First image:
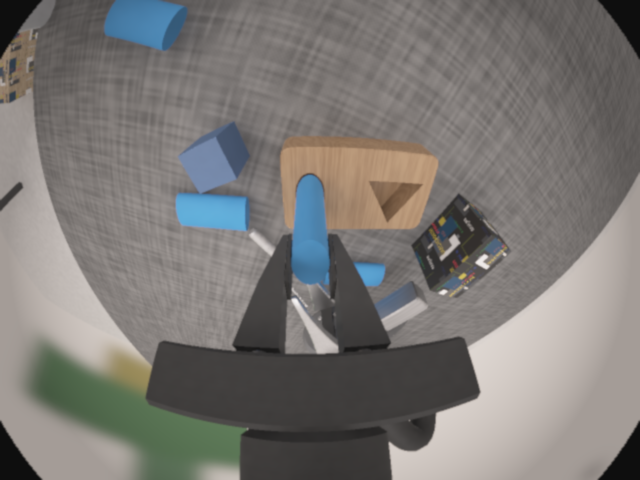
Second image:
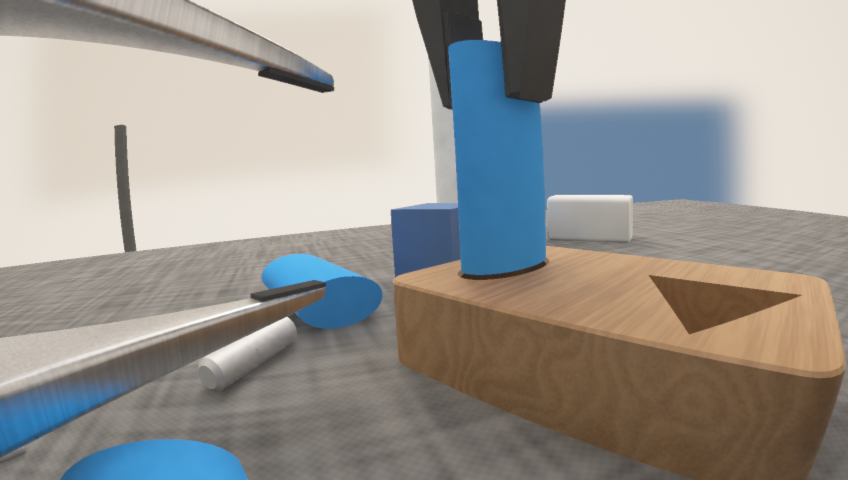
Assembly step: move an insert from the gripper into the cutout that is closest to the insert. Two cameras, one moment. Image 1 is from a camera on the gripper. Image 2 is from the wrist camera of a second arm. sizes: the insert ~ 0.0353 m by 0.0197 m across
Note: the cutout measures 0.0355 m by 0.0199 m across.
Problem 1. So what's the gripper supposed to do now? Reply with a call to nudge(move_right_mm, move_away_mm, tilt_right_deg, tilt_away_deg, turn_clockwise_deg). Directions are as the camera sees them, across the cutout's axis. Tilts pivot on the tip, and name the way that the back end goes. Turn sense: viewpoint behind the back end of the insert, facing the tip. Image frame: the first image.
nudge(-0.1, -0.1, 0, 0, 0)
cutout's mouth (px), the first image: [309, 195]
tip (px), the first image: [310, 196]
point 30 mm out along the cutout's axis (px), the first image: [310, 220]
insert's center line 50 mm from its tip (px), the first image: [310, 243]
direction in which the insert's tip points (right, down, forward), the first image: [-0.04, -0.68, 0.73]
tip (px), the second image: [506, 262]
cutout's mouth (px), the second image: [505, 266]
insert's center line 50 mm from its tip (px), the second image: [498, 101]
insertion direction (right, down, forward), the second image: [0.06, 0.99, 0.16]
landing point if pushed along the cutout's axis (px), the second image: [506, 266]
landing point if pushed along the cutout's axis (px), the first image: [309, 195]
